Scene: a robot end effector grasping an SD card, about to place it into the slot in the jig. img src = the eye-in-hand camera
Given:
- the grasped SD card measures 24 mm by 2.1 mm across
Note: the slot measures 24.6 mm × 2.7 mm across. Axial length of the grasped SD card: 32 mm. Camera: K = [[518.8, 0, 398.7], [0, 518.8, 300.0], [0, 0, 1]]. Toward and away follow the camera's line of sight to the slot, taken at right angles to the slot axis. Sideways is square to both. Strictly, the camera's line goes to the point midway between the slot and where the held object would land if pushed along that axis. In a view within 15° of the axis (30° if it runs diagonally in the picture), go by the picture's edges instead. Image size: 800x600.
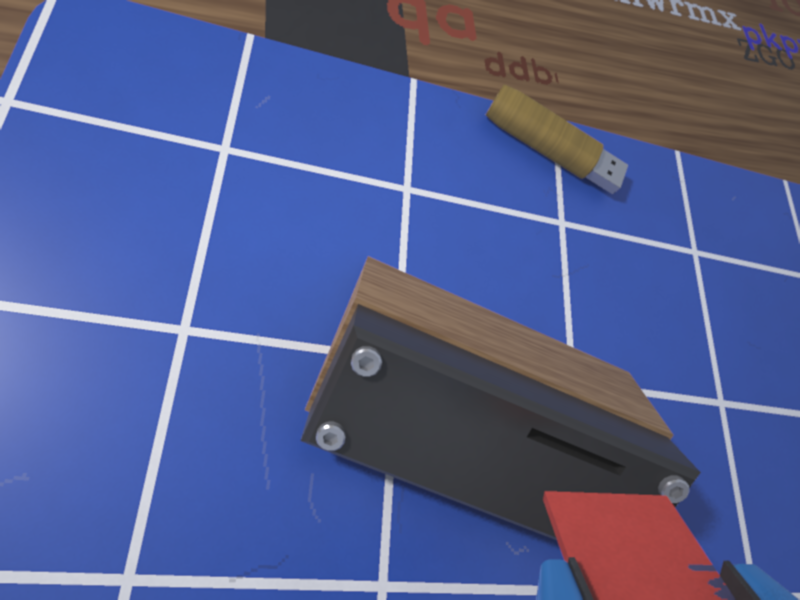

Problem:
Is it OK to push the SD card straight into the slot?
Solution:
No. Tilt the SD card's back end 3 deg right and 3 deg to the near side, pivoting on its leading end. Twist it 22 deg clockwise, as seen from its back end. Then guide it straight in.
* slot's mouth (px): (576, 452)
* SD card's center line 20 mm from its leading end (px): (649, 586)
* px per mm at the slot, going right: 4.5
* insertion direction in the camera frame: [-0.01, -0.29, 0.96]
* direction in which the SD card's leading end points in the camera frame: [0.01, -0.37, 0.93]
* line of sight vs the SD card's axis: 46 deg
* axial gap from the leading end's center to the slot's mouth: 16 mm
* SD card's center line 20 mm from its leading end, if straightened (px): (653, 578)
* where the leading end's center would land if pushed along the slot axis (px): (577, 452)
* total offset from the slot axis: 0 mm
